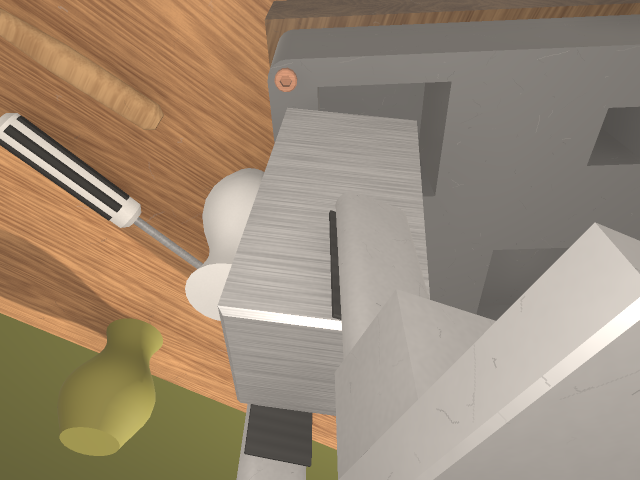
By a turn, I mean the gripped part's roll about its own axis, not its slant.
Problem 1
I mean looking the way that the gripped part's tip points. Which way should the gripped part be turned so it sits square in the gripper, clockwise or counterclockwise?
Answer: clockwise

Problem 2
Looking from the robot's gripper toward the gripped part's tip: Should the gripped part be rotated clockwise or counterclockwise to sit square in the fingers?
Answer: clockwise
